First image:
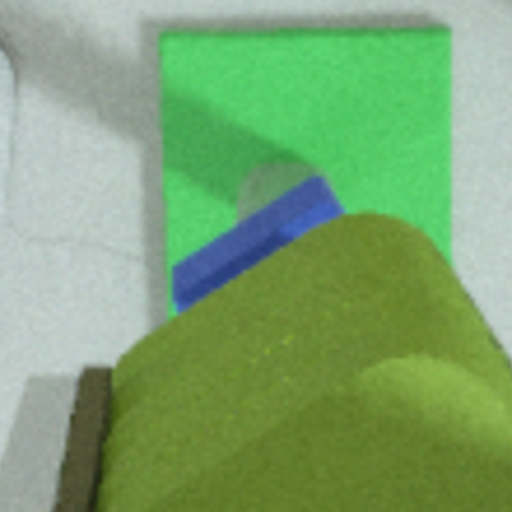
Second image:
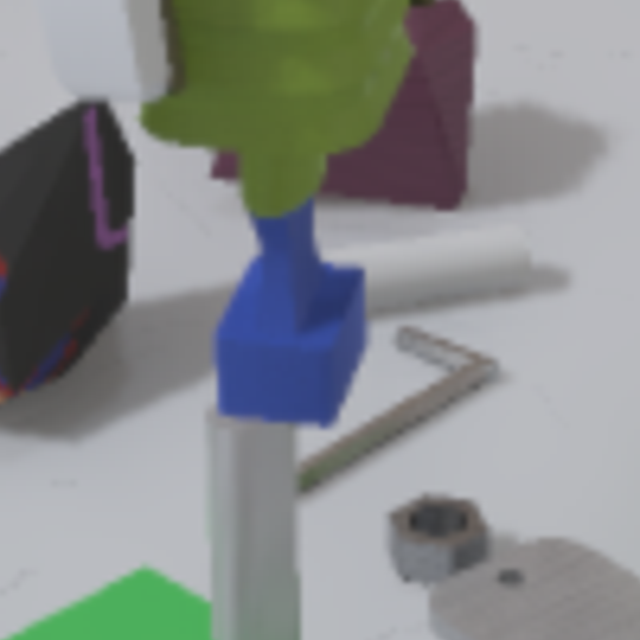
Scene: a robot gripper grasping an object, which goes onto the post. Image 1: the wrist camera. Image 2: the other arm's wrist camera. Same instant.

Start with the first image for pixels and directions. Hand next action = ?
Swing the object's rear end 5° left and 3° farther from the camera, pivoting on its leading end. Roll it 31° clockwise, as seen from its rear end. Shift the object 7.6 mm farther from the camera. Then guide it straight on.
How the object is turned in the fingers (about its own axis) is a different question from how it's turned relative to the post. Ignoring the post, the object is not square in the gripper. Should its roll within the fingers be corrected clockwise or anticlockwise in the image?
Clockwise
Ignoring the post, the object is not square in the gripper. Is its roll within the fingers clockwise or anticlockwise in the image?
Anticlockwise
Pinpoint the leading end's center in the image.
(280, 274)
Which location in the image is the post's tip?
(279, 325)
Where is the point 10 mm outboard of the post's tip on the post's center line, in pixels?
(277, 362)
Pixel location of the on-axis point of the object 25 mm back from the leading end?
(300, 358)
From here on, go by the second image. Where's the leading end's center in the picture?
(294, 380)
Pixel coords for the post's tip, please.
(251, 407)
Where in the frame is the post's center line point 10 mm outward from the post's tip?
(249, 331)
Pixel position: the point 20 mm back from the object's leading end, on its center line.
(286, 227)
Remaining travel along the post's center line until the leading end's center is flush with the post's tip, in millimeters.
6.7 mm
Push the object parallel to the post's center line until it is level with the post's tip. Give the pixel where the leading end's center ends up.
(295, 431)
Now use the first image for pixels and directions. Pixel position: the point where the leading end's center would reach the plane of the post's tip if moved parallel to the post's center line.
(281, 252)
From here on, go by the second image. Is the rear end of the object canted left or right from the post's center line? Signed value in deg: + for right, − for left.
-2
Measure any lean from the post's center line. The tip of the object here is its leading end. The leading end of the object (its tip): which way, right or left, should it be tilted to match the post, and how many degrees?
Left, 2°
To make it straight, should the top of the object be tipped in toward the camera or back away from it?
It should be tipped 5 degrees back away from the camera.
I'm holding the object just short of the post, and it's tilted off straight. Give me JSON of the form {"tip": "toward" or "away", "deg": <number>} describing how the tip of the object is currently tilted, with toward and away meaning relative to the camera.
{"tip": "away", "deg": 5}
